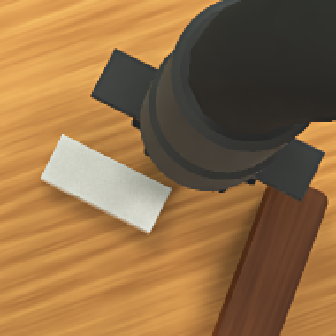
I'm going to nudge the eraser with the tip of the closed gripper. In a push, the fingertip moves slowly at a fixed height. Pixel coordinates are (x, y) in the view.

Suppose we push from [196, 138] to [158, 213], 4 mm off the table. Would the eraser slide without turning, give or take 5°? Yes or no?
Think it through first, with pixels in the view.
In the view, it goes mostly down.
The center of mass is at [105, 184].
The push's line passes right of the center of mass.
Pushing down, right of the center of mass, turns it clockwise.
Answer: No
